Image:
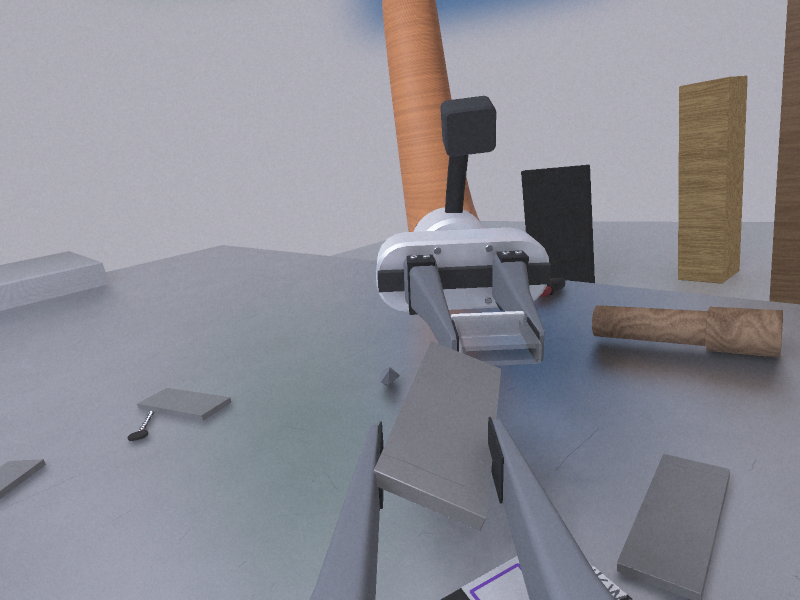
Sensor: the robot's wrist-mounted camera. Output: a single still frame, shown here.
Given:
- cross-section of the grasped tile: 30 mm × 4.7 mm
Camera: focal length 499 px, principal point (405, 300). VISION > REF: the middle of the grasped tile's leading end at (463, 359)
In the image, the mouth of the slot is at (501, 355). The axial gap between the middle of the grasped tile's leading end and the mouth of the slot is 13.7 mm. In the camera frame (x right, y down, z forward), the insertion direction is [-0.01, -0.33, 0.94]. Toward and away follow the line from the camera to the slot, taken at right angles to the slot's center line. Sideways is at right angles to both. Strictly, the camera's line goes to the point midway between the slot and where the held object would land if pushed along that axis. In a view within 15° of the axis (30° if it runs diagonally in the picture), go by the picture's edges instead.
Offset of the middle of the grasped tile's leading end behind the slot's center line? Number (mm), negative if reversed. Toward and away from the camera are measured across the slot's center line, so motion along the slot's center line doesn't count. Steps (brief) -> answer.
Tip at (463, 359), slot at (501, 355)
Gap along the axis ≈ 13.7 mm
Pushed straight in, it lands at (460, 345)
Its miss has a component of 23.0 px toward the viewer
Scale that way ≈ 2.09 px/mm
Offset = 23.0 / 2.09 = 11.0 mm
Answer: -11.0

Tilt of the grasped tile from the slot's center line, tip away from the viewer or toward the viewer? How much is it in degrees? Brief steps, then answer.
Tip at (463, 359)
50 mm back along its center line: (446, 427)
If it were straight, that would be at (484, 430)
The difference has a component of 12.6 px toward the viewer
At about 2.77 px/mm, that's 12.6 / 2.77 = 4.5 mm
Its tail end leans asin(4.5 / 50) = 5° that way, so its tip points away from the viewer
Answer: Away, 5°

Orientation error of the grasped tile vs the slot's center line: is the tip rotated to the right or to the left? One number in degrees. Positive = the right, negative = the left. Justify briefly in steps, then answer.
Tip at (463, 359)
50 mm back along its center line: (446, 427)
If it were straight, that would be at (484, 430)
The difference has a component of 34.5 px to the left
At about 3.21 px/mm, that's 34.5 / 3.21 = 10.7 mm
Its tail end leans asin(10.7 / 50) = 12° that way, so its tip points to the right
Answer: 12

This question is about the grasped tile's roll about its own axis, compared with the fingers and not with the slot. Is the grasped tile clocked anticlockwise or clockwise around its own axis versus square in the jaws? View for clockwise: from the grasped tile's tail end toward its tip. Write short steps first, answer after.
Across its tip, its midline runs from (429, 345) to (499, 373)
Square in the fingers, that would run from (427, 357) to (501, 361)
So it's rolled about 21° clockwise
Answer: Clockwise

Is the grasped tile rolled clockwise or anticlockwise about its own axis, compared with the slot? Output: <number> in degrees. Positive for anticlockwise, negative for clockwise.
-21
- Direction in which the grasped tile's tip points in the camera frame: [0.22, -0.31, 0.92]
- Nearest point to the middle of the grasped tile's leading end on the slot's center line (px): (507, 369)
